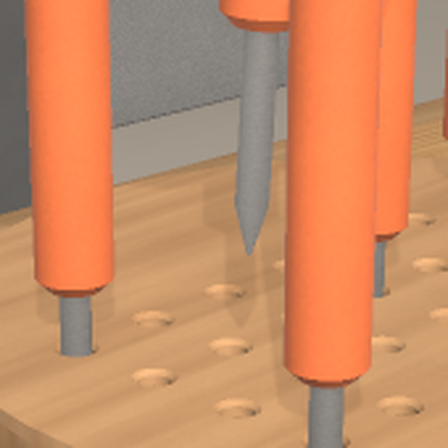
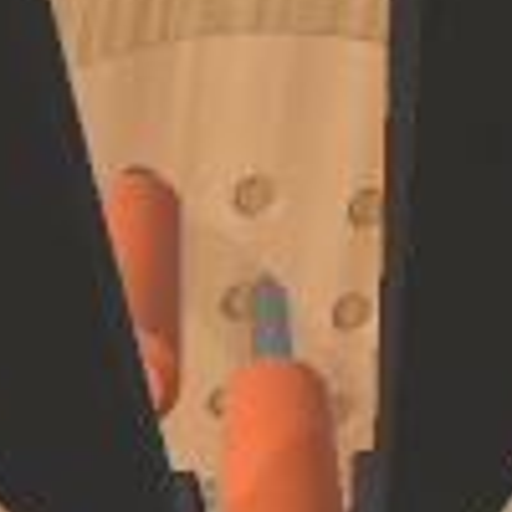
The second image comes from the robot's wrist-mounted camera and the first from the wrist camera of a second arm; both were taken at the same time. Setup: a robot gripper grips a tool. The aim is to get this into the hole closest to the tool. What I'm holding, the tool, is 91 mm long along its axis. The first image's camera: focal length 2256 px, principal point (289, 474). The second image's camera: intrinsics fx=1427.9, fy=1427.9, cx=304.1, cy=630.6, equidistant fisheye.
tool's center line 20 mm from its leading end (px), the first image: (257, 117)
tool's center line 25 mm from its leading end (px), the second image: (272, 362)
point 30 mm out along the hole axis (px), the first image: (238, 212)
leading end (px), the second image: (266, 274)
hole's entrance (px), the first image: (237, 408)
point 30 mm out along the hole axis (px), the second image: (267, 272)
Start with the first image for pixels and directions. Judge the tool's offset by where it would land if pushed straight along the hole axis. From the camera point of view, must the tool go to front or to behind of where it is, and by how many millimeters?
To front, 3 mm
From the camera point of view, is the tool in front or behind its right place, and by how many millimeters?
Behind, 3 mm
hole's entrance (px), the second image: (257, 199)
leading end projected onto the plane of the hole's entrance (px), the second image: (259, 218)
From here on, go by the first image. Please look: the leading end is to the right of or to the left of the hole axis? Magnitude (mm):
right, 2 mm
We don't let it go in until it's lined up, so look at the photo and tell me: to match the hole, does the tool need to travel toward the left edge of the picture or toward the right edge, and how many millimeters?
Toward the left edge, 2 mm
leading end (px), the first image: (248, 254)
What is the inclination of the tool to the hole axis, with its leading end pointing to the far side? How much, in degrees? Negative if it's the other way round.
-1.9
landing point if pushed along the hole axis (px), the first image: (247, 401)
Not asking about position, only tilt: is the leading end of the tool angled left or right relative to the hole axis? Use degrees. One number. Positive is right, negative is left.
-2.9
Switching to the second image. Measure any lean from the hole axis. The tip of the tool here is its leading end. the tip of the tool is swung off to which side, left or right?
right
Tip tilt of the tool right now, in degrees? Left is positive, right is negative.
-1.6°
